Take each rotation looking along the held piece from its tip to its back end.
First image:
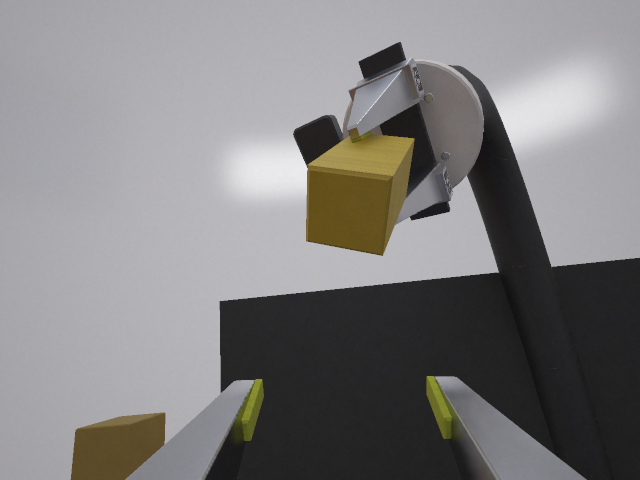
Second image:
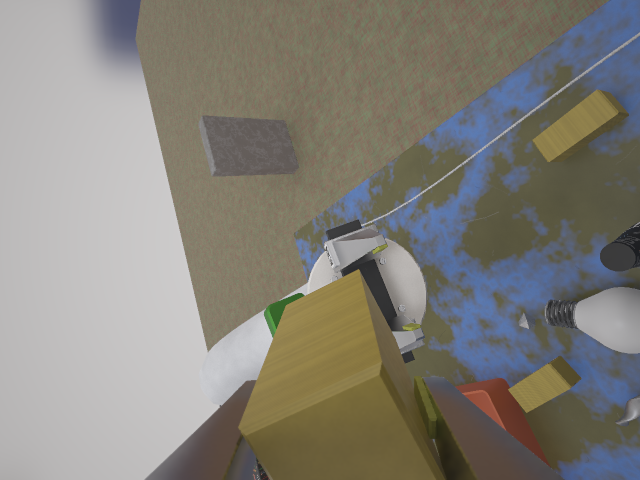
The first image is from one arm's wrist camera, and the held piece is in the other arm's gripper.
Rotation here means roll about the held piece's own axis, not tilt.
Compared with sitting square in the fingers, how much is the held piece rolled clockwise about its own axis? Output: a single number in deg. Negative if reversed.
+25
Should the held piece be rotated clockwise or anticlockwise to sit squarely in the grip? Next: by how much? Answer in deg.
anticlockwise, 25 deg
